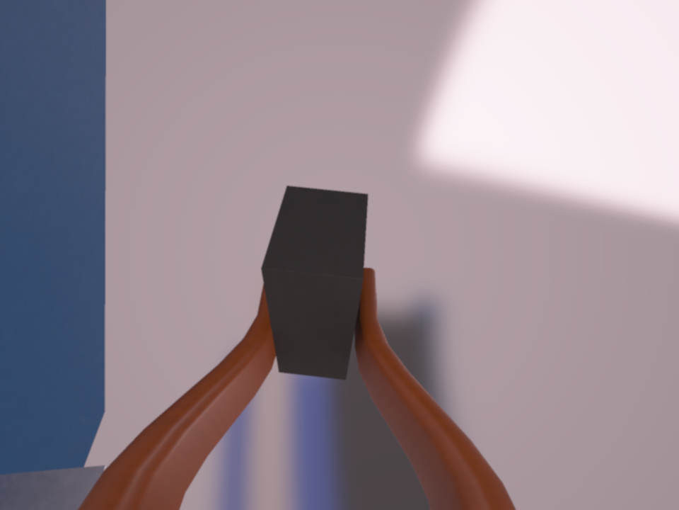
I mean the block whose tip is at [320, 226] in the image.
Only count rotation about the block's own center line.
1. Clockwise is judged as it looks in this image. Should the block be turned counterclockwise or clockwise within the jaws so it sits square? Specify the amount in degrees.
Counterclockwise, 4°

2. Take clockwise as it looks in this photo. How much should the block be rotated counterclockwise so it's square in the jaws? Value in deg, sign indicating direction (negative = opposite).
4

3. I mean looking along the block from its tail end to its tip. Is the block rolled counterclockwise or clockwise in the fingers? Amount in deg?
Counterclockwise, 4°

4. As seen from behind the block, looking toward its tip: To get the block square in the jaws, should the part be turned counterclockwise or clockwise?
Clockwise
